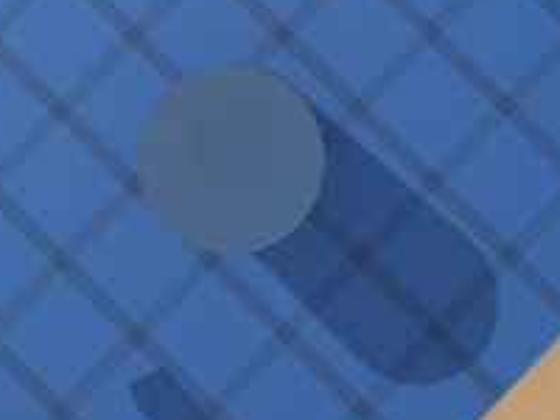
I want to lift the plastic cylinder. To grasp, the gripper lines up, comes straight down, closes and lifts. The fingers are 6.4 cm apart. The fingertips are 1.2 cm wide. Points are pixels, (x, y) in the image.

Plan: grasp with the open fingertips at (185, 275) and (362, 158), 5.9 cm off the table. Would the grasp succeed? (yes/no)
no
